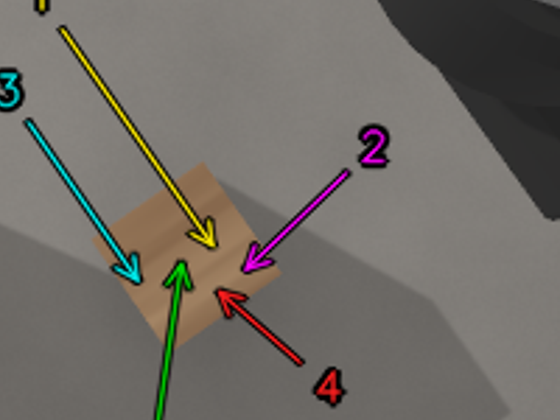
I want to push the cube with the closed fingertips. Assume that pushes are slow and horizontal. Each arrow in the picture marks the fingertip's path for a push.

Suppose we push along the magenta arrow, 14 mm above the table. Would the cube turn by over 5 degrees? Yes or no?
Yes
